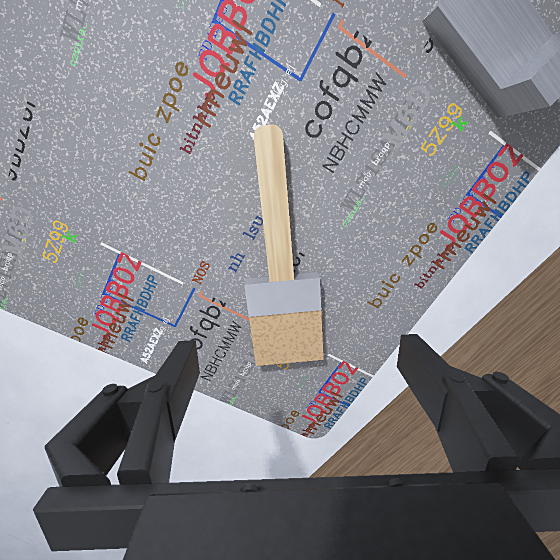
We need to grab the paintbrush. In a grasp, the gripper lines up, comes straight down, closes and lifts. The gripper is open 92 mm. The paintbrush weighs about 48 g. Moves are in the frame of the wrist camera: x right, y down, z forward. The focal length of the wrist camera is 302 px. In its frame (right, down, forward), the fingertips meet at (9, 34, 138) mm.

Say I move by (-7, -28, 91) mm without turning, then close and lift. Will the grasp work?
Yes

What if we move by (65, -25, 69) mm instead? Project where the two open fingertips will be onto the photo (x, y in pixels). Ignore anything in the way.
(320, 294) and (453, 290)

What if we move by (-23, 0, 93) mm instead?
(200, 326) and (320, 322)

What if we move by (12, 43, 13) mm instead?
(228, 435) and (411, 429)
